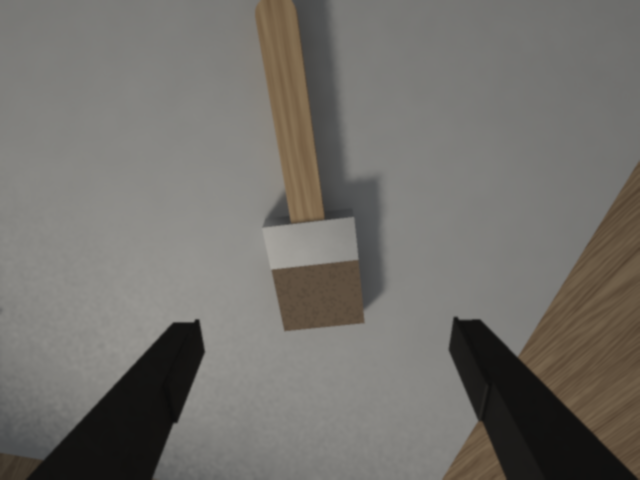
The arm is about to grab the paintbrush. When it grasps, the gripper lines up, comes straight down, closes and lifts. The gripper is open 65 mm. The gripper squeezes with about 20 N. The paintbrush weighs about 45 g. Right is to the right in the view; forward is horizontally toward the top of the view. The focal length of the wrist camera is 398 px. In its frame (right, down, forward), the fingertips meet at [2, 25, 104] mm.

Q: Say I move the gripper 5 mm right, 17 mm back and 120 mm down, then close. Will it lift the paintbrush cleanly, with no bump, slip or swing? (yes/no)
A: no

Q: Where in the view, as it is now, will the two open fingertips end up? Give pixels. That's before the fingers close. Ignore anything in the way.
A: [274, 220] and [391, 219]

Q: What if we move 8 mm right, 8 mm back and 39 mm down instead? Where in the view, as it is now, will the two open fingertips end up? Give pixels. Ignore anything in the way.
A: [257, 283] and [438, 281]

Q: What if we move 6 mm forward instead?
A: [199, 316] and [453, 313]

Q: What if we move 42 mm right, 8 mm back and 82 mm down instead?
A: [345, 233] and [488, 231]

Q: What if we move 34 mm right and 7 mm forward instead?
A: [334, 314] and [590, 311]

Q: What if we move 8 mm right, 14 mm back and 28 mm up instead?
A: [212, 474] and [517, 472]

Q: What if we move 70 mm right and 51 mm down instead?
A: [423, 249] and [597, 247]

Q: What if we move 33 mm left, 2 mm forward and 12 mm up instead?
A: [50, 360] and [326, 358]
